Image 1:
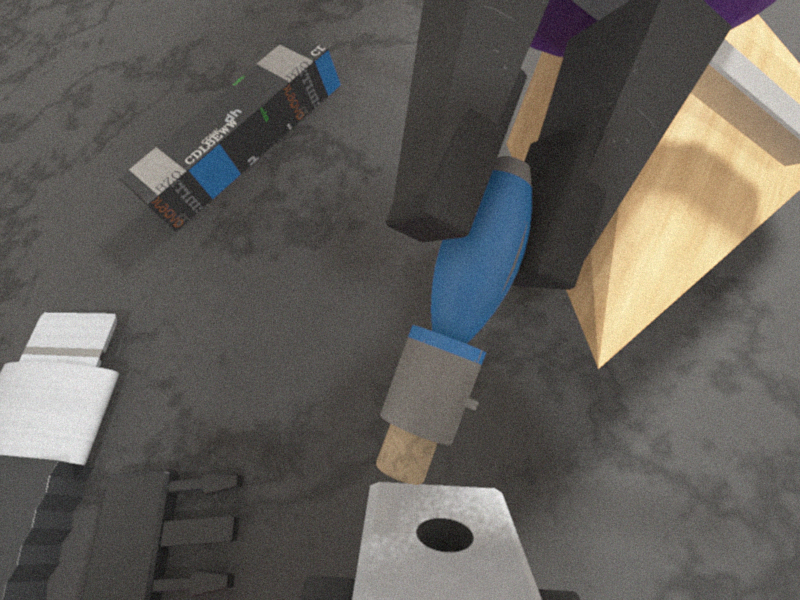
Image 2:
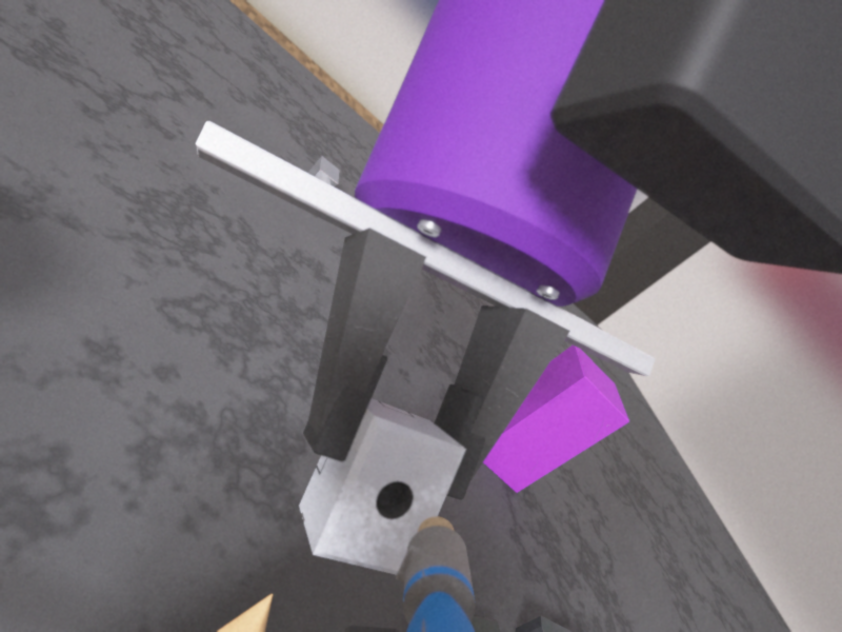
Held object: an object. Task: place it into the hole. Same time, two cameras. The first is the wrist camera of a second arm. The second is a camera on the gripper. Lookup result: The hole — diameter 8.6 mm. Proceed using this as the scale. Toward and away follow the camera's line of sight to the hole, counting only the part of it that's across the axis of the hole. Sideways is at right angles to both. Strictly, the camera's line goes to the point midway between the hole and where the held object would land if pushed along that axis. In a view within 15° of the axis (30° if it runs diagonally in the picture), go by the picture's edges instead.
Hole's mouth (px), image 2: (394, 500)
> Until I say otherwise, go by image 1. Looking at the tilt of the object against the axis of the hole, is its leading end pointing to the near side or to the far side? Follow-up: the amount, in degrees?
Near side, 12°
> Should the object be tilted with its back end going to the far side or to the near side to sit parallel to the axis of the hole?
Near side
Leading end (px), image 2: (435, 532)
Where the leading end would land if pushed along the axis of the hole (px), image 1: (396, 527)
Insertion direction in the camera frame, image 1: [-0.05, 0.99, 0.12]
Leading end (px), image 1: (399, 473)
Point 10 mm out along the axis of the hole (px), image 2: (410, 522)
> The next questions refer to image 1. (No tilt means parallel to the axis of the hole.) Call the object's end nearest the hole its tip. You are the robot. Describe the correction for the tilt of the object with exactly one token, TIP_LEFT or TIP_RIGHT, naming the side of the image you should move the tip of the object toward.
TIP_RIGHT
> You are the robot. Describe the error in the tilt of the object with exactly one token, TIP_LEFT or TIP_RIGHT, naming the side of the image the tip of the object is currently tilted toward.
TIP_LEFT
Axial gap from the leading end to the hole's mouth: 8.5 mm
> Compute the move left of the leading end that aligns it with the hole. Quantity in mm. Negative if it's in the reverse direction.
-7.3
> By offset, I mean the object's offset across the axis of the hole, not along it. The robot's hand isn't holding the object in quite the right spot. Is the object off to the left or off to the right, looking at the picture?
It's off to the left.
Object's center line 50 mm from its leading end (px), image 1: (511, 168)
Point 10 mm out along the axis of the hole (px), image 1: (449, 470)
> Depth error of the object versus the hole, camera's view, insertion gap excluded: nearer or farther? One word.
farther
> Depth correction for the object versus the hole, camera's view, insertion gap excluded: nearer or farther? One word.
nearer
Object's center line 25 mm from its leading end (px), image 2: (439, 622)
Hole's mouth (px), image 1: (444, 534)
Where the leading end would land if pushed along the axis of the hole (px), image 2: (421, 513)
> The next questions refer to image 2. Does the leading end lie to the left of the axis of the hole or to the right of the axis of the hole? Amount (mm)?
Right, 2.9 mm
